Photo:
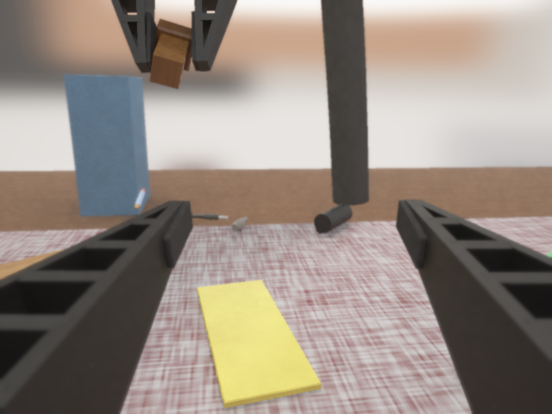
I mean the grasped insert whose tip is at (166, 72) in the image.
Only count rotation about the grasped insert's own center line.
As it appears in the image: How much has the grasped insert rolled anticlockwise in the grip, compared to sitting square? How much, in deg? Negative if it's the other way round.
-19

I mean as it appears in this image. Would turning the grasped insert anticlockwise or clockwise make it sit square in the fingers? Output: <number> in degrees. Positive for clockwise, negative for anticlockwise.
-19

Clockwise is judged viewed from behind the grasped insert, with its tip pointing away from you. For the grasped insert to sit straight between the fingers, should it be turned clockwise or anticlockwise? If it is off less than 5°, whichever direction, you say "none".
clockwise

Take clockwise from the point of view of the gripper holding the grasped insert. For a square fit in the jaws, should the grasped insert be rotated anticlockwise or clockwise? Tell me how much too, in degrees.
19° clockwise
